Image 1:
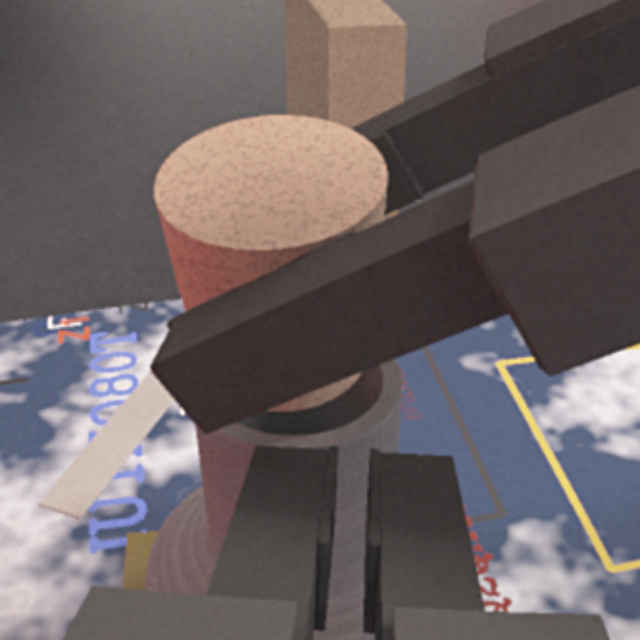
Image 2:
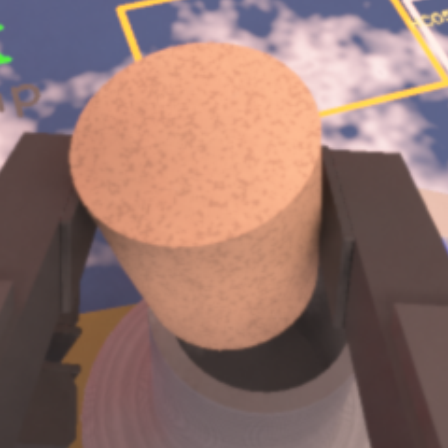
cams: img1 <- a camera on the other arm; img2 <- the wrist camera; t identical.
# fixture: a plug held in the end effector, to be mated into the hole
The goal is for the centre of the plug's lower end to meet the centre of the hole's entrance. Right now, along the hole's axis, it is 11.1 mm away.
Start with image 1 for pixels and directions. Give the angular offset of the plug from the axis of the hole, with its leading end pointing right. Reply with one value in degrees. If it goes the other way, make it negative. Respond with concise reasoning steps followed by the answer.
Leading end at (285, 347)
30 mm back along its center line: (272, 208)
If it were straight, that would be at (279, 190)
The difference has a component of 6.9 px left
At about 6.58 px/mm, that's 6.9 / 6.58 = 1.0 mm
Its top leans asin(1.0 / 30) = 2° that way, so its leading end points right
Answer: +2

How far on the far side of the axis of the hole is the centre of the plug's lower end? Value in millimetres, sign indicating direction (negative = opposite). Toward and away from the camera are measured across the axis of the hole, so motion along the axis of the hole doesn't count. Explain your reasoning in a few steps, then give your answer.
Image 1: leading end at (285, 347), hole at (296, 378)
Image 2: leading end at (229, 266), hole at (260, 302)
Let g be the gap along the axis, d the offset away from image 1's camera, and s the offset to the right in image 1
s ≈ -1.8 mm
In image 1 it looks 5.3 mm out along the axis: 0.79 g + 0.61 d = 5.3
In image 2 it looks -6.0 mm across the axis (right is positive): 0.93 d + 0.36 s = -6.0
Solving: g = 11.2 mm, d = -5.8 mm
Answer: -5.8

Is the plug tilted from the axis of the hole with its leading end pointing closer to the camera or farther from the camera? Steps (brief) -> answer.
If it were straight, the plug would be seen about 55° from end-on
It's seen about 44° from end-on
Its top leans 55 - 44 = 11° closer to the camera, so its leading end points farther from the camera
Answer: Farther
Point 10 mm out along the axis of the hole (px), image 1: (294, 333)
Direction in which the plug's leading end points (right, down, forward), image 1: [0.01, 0.63, 0.77]
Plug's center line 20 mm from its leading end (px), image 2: (211, 201)
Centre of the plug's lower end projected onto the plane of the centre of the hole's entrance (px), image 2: (226, 297)
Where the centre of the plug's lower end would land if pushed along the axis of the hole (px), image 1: (287, 397)
